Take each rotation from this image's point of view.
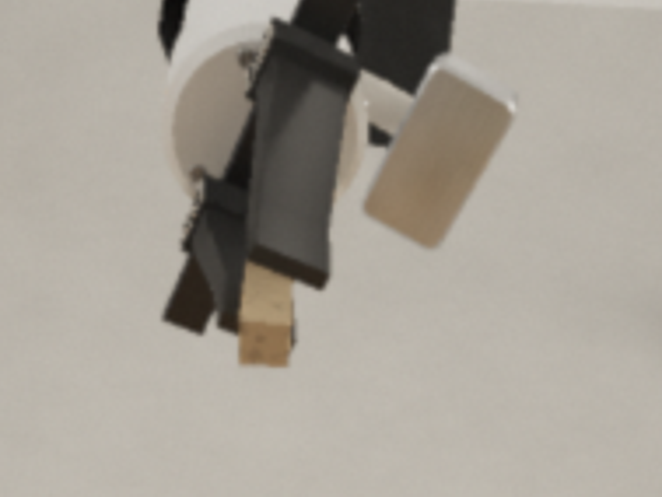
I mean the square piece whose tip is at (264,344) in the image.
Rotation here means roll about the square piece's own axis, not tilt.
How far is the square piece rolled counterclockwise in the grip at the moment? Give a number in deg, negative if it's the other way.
+21.4
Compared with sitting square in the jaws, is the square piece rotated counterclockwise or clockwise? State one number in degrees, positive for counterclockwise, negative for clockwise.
+21.4
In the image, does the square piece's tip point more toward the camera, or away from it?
Toward
